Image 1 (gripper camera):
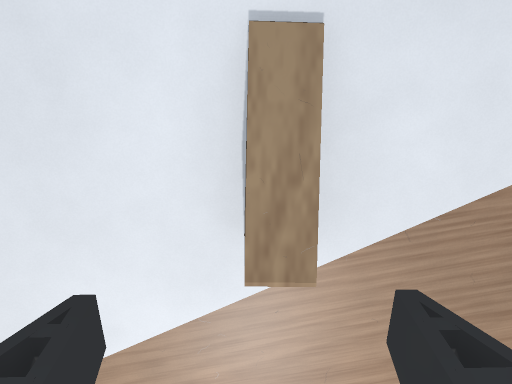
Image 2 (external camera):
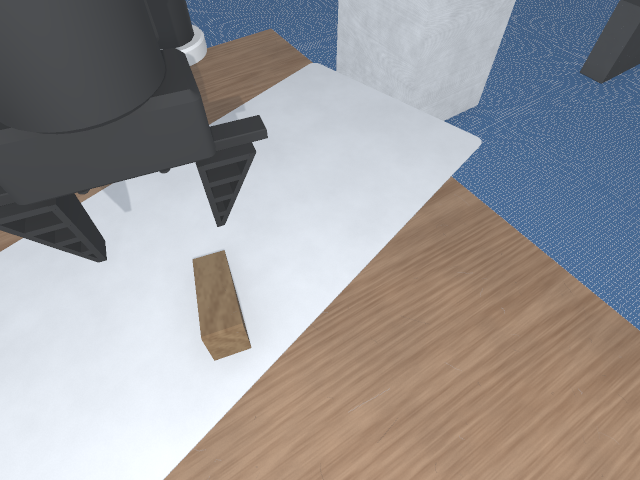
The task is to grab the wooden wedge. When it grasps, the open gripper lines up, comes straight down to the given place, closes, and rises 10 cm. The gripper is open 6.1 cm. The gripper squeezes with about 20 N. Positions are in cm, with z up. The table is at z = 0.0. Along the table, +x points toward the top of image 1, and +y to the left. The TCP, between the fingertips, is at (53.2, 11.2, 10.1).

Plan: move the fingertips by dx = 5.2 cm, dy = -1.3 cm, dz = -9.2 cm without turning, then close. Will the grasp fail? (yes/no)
yes

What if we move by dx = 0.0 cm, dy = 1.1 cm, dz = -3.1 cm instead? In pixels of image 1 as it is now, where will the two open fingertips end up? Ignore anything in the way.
(95, 241) and (317, 239)

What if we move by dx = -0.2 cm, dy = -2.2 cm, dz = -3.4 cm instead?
(214, 240) and (427, 237)
